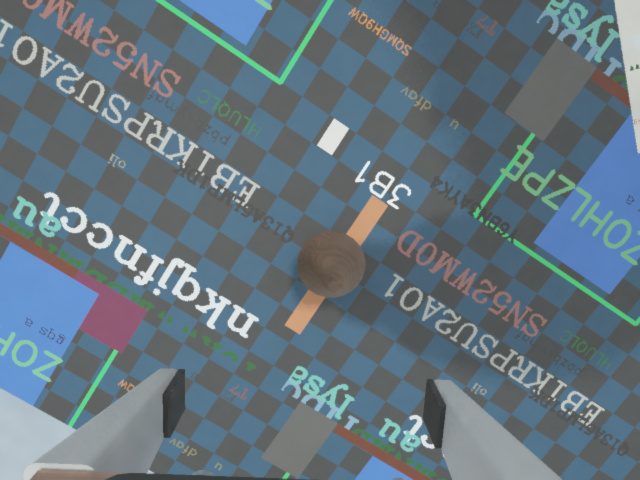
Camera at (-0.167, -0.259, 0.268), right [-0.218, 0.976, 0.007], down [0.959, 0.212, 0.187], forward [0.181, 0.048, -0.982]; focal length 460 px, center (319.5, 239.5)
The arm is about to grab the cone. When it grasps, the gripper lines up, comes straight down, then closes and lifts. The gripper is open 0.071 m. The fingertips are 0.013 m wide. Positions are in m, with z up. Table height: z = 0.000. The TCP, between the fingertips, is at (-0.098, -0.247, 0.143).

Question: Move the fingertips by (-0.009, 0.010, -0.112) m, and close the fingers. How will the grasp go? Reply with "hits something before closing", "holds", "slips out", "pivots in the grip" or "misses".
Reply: holds
